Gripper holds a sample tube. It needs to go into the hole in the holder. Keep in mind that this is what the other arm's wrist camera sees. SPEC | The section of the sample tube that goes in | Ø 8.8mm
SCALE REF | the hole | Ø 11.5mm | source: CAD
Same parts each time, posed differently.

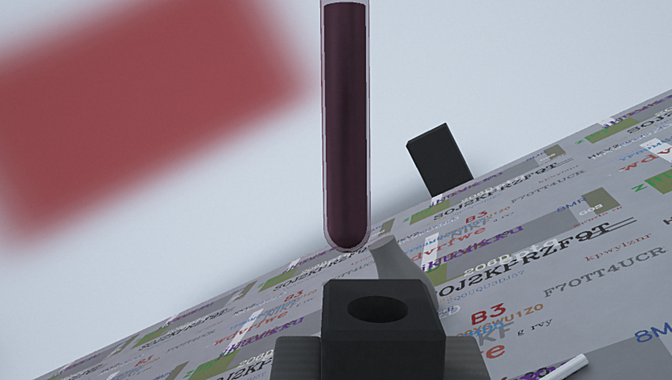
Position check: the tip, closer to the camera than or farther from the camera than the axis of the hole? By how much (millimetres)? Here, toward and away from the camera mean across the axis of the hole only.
3 mm farther

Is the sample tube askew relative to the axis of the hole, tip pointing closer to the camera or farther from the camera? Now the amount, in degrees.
8° closer

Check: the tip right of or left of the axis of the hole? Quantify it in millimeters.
6 mm left

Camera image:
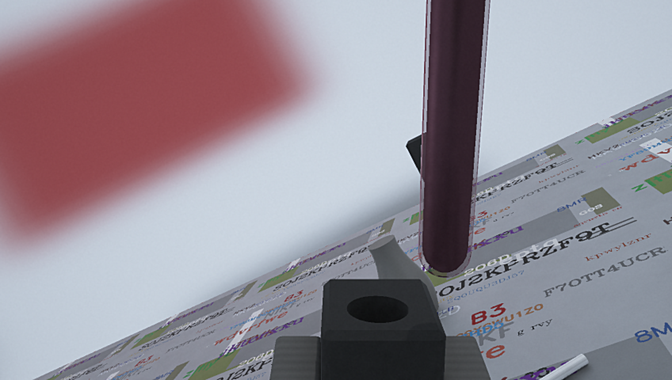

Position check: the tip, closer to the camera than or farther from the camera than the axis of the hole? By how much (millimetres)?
5 mm closer

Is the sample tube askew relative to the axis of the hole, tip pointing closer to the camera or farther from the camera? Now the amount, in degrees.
9° farther

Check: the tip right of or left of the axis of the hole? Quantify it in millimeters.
11 mm right

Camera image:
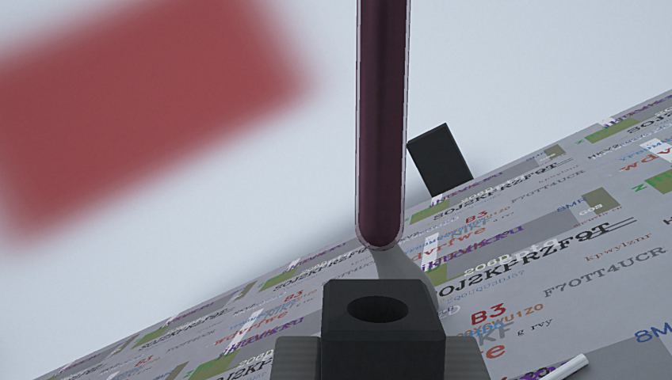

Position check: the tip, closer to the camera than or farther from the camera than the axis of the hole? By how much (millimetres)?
0 mm

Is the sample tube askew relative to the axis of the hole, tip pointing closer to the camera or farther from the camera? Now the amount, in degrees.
0°

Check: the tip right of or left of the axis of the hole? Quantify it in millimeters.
0 mm
